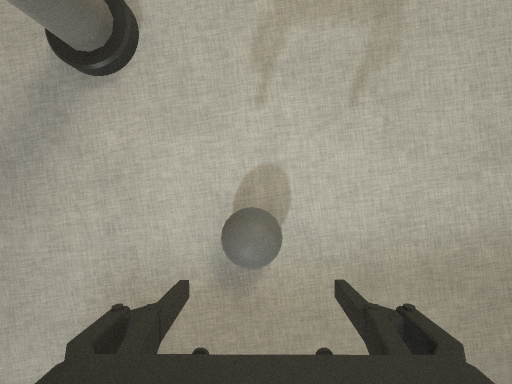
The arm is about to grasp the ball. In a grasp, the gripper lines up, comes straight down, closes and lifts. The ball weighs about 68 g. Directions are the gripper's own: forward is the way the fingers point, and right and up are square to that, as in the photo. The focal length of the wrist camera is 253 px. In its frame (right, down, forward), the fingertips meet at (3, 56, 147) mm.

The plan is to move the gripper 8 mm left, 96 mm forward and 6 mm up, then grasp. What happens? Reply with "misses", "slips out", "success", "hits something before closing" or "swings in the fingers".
success
